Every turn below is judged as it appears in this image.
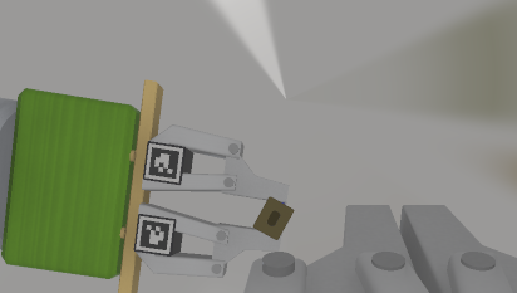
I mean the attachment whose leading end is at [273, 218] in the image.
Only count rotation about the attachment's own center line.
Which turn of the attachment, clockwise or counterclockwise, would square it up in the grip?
counterclockwise
